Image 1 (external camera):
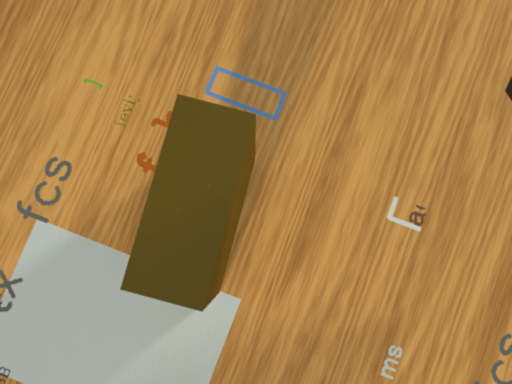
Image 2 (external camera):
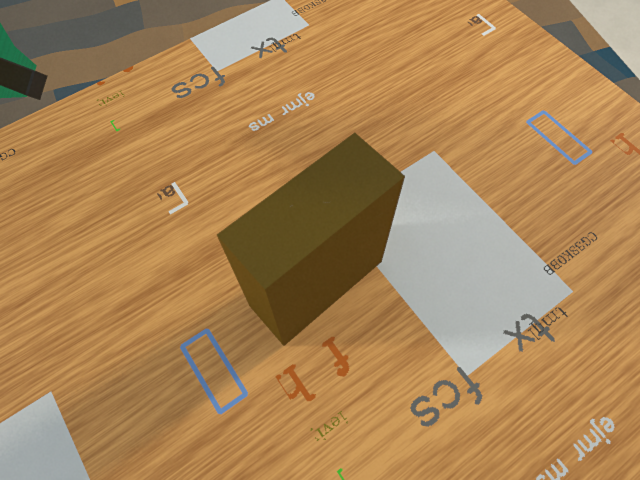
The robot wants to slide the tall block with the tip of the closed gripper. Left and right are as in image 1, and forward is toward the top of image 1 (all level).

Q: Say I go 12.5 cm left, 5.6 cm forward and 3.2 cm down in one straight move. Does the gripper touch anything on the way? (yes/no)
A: no
